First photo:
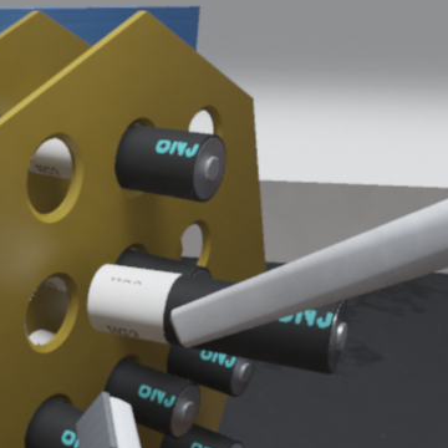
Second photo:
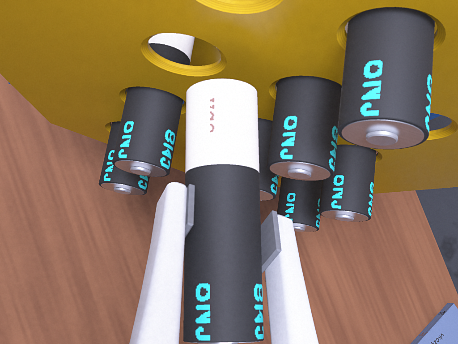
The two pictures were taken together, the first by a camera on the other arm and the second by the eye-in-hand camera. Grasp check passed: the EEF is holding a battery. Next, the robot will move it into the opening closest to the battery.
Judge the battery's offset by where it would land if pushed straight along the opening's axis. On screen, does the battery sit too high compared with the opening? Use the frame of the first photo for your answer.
Yes

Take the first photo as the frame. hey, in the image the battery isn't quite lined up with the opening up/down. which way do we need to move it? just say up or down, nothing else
down

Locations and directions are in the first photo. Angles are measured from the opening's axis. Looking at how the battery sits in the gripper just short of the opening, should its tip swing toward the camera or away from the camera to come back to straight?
Its tip should swing 6° away from the camera.

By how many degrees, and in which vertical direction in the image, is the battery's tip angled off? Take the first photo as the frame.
7° down

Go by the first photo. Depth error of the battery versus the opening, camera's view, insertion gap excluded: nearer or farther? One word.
farther

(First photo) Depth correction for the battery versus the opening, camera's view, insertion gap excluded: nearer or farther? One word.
nearer
